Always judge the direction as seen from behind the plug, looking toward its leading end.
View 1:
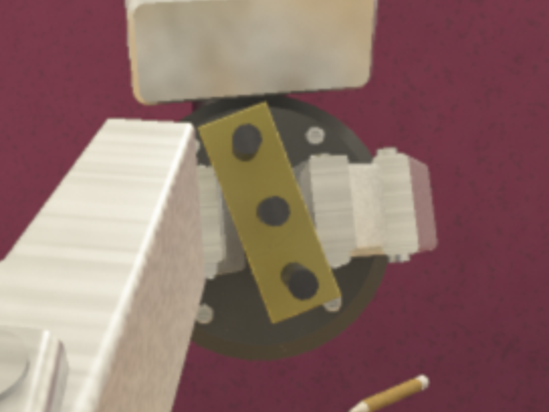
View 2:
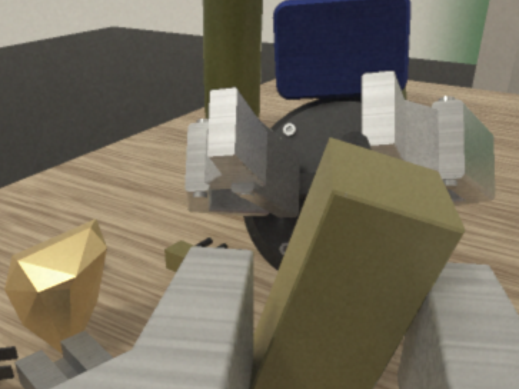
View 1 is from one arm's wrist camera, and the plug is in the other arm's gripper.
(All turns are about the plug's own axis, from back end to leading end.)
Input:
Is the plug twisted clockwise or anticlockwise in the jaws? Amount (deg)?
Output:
clockwise, 16°
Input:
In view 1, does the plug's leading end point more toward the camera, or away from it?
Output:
toward
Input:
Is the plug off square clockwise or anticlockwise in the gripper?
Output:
clockwise
